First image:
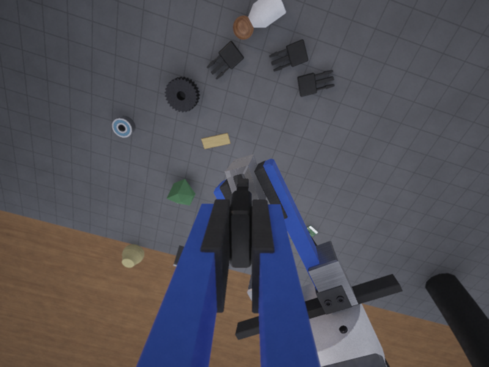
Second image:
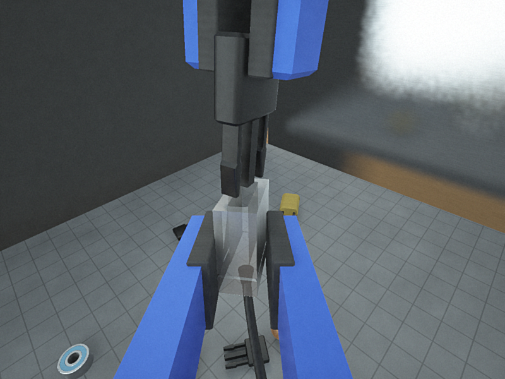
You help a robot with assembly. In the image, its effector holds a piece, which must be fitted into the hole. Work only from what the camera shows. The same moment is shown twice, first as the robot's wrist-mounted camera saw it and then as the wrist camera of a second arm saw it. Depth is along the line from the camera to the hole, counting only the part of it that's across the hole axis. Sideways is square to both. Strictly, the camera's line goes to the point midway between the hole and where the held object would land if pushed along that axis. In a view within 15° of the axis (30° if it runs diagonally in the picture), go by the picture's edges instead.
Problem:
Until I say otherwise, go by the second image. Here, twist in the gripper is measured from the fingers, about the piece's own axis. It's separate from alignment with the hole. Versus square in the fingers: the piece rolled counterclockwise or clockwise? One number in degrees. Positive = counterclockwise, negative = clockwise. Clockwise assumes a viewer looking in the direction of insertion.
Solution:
0.0

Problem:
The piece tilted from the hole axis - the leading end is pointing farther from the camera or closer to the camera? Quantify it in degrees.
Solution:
farther, 6.1°

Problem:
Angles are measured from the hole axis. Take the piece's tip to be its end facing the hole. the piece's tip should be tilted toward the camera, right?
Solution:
yes

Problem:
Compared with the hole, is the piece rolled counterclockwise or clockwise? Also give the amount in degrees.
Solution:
clockwise, 17.4°

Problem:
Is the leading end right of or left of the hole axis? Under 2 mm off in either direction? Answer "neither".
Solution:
neither

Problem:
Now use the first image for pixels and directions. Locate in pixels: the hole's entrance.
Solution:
(244, 193)

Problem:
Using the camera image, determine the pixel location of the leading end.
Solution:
(243, 195)

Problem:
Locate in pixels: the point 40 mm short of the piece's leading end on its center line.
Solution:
(240, 235)

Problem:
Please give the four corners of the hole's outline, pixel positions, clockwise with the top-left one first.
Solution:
(232, 176), (243, 173), (255, 210), (244, 213)

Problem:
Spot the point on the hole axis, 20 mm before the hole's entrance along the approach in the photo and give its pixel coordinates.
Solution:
(238, 207)

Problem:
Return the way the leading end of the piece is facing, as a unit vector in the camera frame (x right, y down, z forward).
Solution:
[0.02, -0.35, 0.94]

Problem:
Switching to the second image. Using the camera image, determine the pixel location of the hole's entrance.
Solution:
(244, 192)

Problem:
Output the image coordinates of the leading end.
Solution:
(243, 184)

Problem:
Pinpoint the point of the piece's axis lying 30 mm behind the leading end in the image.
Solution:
(248, 93)

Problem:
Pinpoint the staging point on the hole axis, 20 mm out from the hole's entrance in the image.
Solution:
(243, 135)

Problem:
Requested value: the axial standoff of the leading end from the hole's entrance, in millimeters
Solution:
3.2 mm

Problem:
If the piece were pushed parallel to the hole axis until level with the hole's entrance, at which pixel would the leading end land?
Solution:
(243, 192)

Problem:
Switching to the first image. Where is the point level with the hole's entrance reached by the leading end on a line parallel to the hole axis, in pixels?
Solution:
(244, 193)

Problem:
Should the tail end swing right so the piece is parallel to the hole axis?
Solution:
no

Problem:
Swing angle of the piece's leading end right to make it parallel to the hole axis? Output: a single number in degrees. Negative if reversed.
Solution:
7.2
